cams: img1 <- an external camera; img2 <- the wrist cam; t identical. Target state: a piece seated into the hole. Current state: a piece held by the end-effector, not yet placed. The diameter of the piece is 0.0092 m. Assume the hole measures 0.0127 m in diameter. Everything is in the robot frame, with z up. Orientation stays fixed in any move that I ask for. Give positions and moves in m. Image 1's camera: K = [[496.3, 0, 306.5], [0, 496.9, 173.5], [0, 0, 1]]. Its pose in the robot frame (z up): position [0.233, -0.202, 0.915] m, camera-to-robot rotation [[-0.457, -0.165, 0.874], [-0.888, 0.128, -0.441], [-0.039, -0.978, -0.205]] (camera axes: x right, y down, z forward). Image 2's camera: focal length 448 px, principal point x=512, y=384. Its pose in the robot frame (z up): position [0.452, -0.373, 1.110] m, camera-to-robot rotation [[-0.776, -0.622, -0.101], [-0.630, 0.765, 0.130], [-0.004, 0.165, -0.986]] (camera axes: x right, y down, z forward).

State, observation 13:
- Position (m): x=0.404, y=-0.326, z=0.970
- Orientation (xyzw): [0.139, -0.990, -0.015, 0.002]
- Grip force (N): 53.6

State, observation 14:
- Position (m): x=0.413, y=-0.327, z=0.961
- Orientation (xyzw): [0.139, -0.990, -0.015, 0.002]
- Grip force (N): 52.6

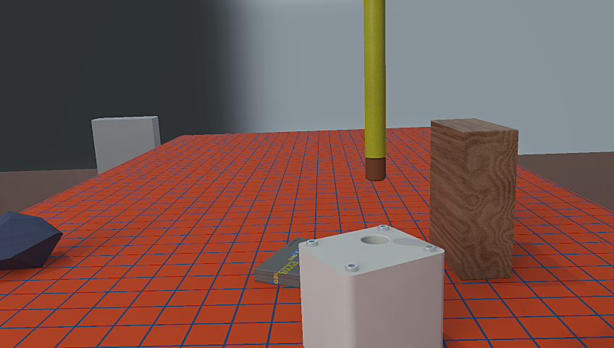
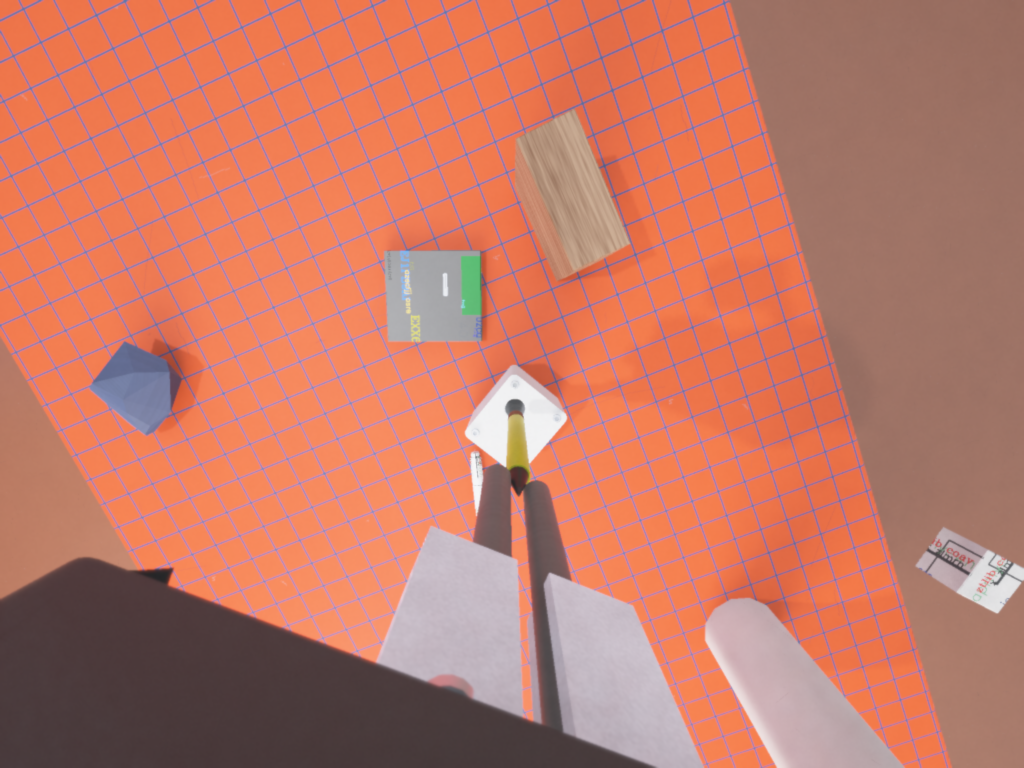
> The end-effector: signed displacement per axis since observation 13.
x=0.009, y=-0.001, z=-0.009

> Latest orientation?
[0.139, -0.990, -0.015, 0.002]

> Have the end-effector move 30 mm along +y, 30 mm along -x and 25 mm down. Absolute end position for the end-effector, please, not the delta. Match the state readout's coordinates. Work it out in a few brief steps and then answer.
Now at x=0.413, y=-0.327, z=0.961
Move by x=-0.030, y=0.030, z=-0.025
x: 0.413 - 0.030 = 0.383
y: -0.327 + 0.030 = -0.297
z: 0.961 - 0.025 = 0.936
=> x=0.383, y=-0.297, z=0.936
